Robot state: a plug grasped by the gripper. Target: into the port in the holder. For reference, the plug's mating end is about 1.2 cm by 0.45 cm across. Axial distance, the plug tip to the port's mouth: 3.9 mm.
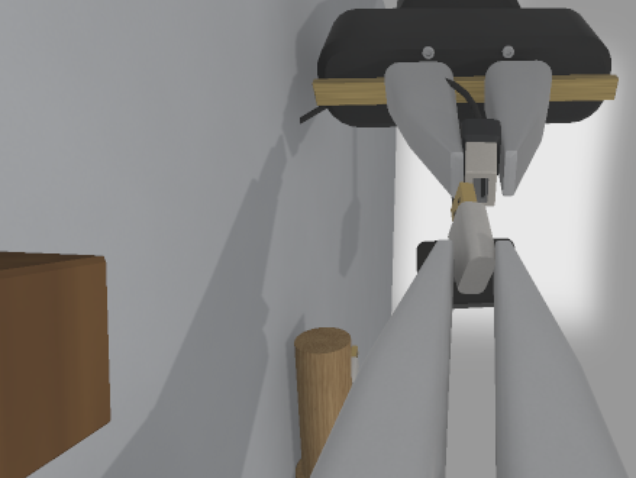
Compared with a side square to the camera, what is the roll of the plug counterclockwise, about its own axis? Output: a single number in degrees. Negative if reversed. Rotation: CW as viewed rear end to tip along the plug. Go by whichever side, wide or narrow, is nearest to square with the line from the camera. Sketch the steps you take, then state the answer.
Across its tip, its midline runs from (454,195) to (468,197)
Square to the camera, that would run from (454,198) to (468,195)
So it's rolled about 24° clockwise
So: -24

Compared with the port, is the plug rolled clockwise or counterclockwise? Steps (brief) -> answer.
Across its tip, its midline runs from (454,195) to (468,197)
Matched to the port, that would run from (454,197) to (468,196)
So it's rolled about 17° clockwise
So: Clockwise

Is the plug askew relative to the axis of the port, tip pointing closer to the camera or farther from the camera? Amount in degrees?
Farther, 11 deg

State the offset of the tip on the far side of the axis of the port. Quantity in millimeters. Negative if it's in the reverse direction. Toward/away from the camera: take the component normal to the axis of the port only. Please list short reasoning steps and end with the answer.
Tip at (461,196), port at (480,190)
Gap along the axis ≈ 3.9 mm
Pushed straight in, it lands at (461,187)
Its miss has a component of 2.8 px closer to the camera
Scale that way ≈ 1.98 px/mm
Offset = 2.8 / 1.98 = 1.4 mm
So: -1.4

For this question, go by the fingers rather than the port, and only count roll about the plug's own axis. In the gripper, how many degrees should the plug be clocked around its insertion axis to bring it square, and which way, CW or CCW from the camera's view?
16° CCW

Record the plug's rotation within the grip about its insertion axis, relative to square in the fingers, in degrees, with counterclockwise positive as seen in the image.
-16°

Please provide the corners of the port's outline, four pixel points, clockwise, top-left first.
(472,177), (488,178), (487,202), (472,202)

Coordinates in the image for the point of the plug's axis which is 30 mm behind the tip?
(474,265)
